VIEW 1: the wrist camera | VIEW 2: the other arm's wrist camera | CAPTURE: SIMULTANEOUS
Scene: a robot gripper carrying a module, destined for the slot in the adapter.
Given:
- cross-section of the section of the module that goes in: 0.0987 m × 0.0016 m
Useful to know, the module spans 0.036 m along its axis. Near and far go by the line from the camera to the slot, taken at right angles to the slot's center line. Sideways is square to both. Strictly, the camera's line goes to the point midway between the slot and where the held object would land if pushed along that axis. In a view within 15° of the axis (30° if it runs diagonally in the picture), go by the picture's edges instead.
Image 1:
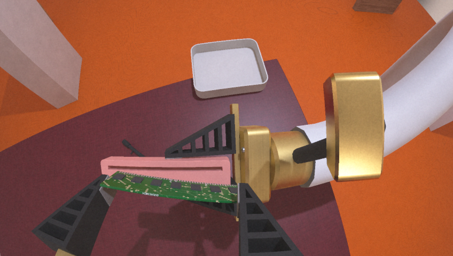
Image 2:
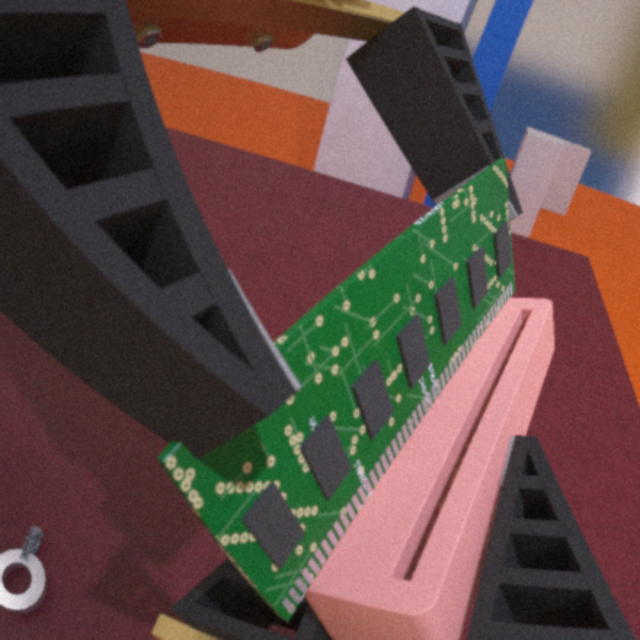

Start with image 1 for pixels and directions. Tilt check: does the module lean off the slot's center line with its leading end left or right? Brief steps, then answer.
Leading end at (177, 180)
30 mm back along its center line: (175, 193)
If it were straight, that would be at (169, 195)
The difference has a component of 6.3 px right
At about 1.52 px/mm, that's 6.3 / 1.52 = 4.1 mm
Its rear end leans asin(4.1 / 30) = 8° that way, so its leading end points left
Answer: left

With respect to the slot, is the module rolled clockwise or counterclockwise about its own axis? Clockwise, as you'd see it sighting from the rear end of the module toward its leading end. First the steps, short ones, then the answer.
Across its leading end, its midline runs from (120, 172) to (236, 185)
Matched to the slot, that would run from (121, 181) to (236, 177)
So it's rolled about 9° clockwise
Answer: clockwise

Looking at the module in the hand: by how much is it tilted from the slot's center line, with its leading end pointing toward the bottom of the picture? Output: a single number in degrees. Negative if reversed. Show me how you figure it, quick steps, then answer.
Leading end at (177, 180)
30 mm back along its center line: (175, 193)
If it were straight, that would be at (169, 195)
The difference has a component of 1.2 px toward the top of the picture
At about 1.43 px/mm, that's 1.2 / 1.43 = 0.8 mm
Its rear end leans asin(0.8 / 30) = 2° that way, so its leading end points toward the bottom of the picture
Answer: 2

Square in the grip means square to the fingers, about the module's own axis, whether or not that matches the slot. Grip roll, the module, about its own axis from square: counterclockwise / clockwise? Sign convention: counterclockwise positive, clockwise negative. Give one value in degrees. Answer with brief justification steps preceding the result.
Across its leading end, its midline runs from (120, 172) to (236, 185)
Square in the fingers, that would run from (121, 179) to (236, 178)
So it's rolled about 7° clockwise
Answer: -7

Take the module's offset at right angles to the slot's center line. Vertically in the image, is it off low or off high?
Low
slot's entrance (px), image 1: (160, 169)
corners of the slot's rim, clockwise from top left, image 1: (108, 165), (221, 166), (221, 171), (109, 169)
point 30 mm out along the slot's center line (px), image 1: (149, 180)
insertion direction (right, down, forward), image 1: [-0.05, -0.06, 1.00]
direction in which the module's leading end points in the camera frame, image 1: [-0.18, -0.03, 0.98]
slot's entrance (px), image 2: (481, 402)
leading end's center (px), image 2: (422, 414)
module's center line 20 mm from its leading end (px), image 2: (401, 332)
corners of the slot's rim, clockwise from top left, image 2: (520, 309), (532, 309), (411, 576), (391, 572)
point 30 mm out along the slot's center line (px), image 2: (465, 277)
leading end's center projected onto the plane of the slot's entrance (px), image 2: (428, 440)
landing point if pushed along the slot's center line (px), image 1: (179, 178)
